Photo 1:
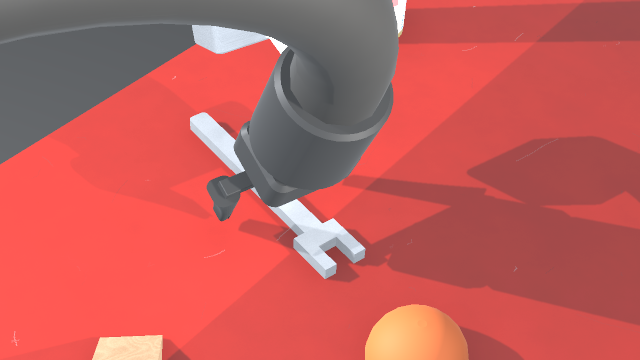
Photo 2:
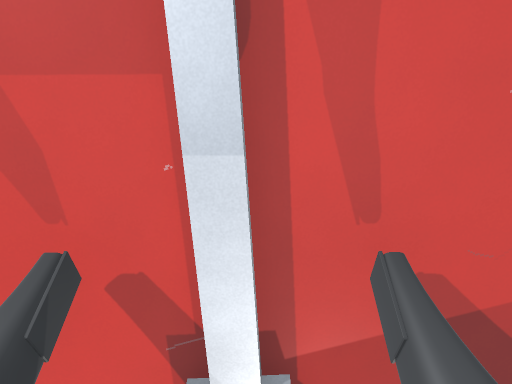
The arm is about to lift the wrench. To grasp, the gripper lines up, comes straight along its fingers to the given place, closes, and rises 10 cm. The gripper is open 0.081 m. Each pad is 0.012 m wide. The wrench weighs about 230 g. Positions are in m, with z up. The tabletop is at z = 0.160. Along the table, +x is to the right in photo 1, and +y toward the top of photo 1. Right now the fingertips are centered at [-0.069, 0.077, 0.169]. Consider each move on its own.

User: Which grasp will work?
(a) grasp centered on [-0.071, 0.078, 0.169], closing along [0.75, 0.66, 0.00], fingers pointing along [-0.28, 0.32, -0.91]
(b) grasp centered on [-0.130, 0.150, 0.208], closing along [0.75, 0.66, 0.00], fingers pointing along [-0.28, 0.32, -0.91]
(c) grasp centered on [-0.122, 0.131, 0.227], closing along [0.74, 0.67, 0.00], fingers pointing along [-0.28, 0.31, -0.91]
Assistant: (a)
